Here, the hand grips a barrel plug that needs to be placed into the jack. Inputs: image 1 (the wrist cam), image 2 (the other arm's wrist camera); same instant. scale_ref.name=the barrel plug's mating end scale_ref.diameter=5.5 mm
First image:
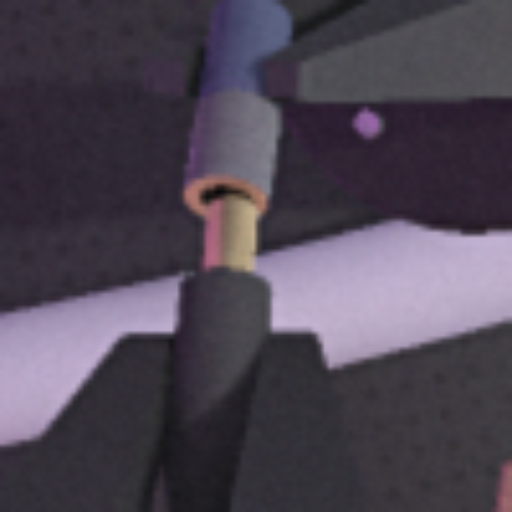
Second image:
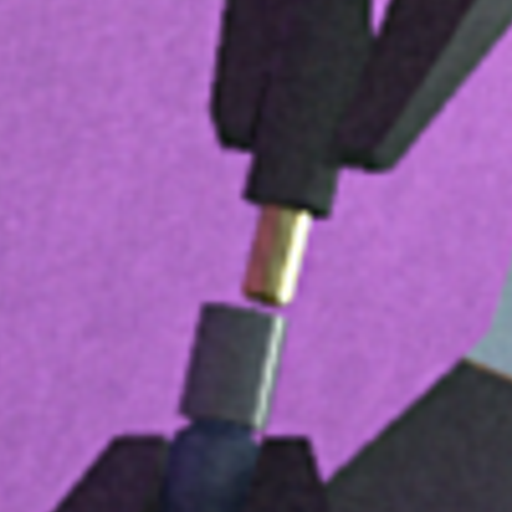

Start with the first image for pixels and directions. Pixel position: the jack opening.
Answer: [226, 199]
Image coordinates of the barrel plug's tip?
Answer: [233, 204]
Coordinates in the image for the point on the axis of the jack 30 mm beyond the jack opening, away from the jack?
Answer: [190, 439]
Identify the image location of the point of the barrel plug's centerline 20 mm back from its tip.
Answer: [219, 363]
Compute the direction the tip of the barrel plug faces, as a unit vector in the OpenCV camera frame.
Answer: [-0.04, -0.85, 0.53]
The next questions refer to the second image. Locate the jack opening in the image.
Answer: [244, 314]
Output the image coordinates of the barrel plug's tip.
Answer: [262, 304]
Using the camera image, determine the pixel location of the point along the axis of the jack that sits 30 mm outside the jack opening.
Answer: [298, 54]
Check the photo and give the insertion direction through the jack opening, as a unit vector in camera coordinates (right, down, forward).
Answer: [-0.17, 0.96, -0.20]
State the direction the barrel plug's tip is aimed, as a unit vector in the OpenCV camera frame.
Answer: [-0.21, 0.96, -0.17]
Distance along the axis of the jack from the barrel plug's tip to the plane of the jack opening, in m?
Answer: 0.0017 m
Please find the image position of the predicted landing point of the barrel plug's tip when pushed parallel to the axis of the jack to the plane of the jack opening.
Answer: [259, 319]
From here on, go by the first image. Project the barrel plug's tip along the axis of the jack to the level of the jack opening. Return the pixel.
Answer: [235, 191]
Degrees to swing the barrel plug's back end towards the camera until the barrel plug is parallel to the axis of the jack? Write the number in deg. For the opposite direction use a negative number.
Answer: 1
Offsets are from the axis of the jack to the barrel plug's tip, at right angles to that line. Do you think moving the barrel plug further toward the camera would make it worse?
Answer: Yes
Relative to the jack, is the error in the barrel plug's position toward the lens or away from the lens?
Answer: Toward the lens
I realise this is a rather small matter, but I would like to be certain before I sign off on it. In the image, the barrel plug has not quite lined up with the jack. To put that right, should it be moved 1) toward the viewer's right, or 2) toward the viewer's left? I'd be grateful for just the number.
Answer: 2
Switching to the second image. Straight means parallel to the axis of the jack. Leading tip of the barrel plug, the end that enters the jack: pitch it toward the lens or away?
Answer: Toward the lens
